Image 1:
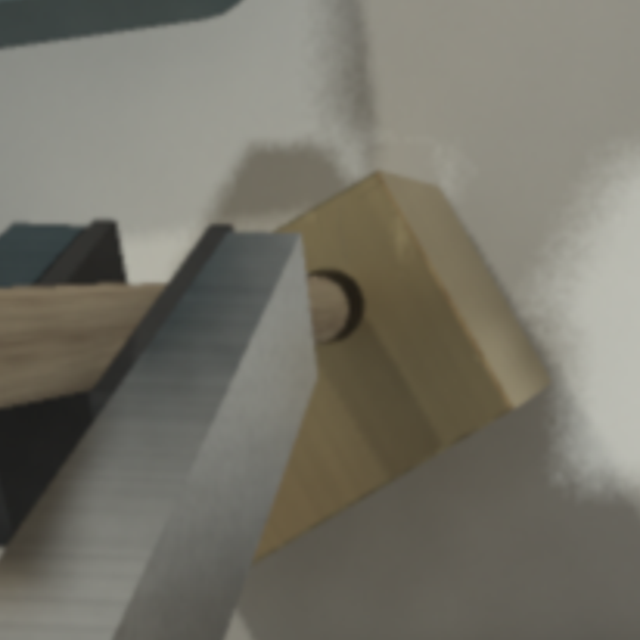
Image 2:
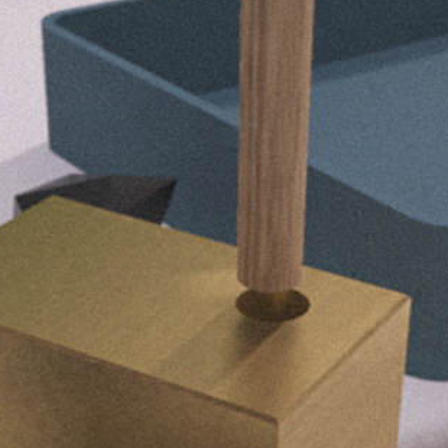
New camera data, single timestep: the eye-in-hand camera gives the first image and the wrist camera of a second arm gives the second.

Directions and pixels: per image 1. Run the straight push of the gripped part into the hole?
Yes. It's lined up and straight, so guide it straight in.
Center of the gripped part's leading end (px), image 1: (314, 310)
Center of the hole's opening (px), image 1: (326, 306)
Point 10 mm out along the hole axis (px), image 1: (297, 309)
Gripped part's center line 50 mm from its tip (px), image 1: (93, 336)
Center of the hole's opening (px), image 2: (272, 303)
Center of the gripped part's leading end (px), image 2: (269, 277)
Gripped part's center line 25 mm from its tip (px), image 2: (276, 42)
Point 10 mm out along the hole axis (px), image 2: (275, 217)
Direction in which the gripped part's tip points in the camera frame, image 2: [-0.02, 0.84, 0.54]
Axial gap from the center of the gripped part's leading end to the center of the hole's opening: 0.30 cm
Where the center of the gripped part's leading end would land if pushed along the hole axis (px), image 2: (268, 302)
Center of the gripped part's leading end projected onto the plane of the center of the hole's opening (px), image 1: (323, 309)
